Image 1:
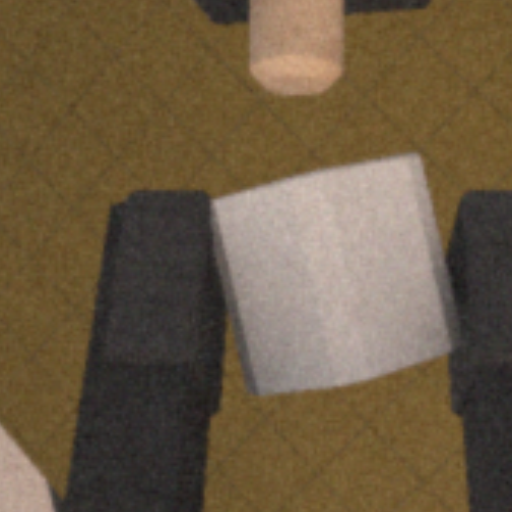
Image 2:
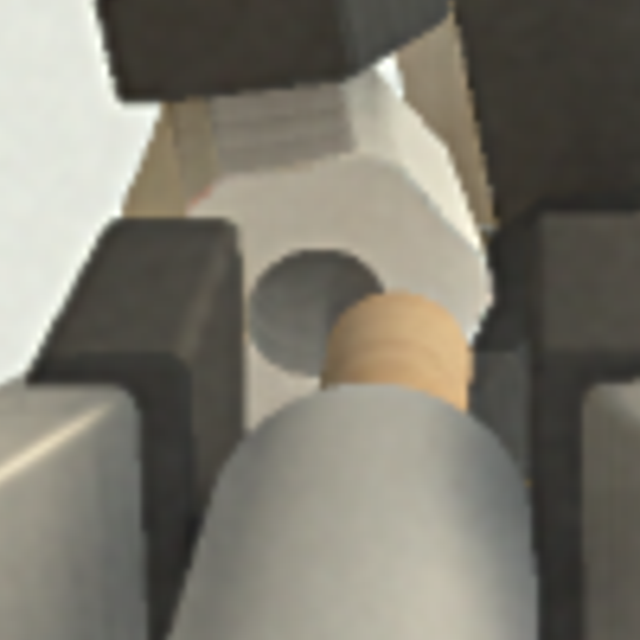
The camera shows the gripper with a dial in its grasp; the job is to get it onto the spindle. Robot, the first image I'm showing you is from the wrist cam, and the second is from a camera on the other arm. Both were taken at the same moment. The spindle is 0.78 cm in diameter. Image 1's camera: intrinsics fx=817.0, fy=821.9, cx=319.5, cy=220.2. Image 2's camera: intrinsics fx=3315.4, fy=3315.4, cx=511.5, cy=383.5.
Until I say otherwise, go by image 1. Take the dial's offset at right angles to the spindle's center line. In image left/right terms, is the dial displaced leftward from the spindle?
No

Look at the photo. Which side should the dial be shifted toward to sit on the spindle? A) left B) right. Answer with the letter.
A

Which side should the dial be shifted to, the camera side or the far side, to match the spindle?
The camera side, 5 mm.

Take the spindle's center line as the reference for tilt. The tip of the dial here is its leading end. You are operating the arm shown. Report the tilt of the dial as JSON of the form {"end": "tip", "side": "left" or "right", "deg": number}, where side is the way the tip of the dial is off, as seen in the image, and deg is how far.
{"end": "tip", "side": "left", "deg": 14}

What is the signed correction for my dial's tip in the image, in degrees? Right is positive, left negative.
14°

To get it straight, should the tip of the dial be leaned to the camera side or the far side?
Lean it 7° to the far side.
